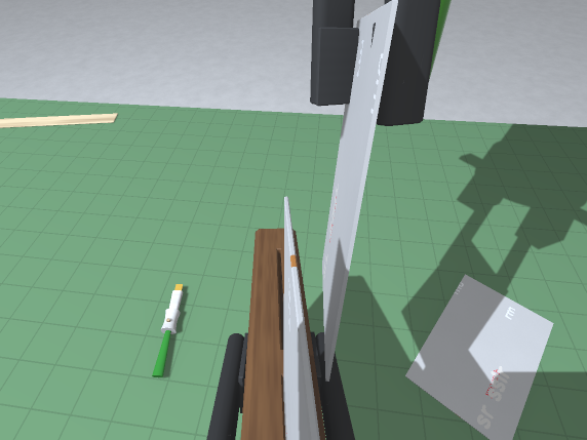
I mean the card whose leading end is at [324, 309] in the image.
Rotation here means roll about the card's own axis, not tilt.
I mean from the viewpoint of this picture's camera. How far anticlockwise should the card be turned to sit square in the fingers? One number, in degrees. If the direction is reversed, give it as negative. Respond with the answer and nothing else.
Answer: 27
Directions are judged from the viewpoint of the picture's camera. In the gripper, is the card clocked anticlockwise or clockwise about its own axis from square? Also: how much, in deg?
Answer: clockwise, 27°
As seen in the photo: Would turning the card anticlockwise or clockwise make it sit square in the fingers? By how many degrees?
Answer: anticlockwise, 27°
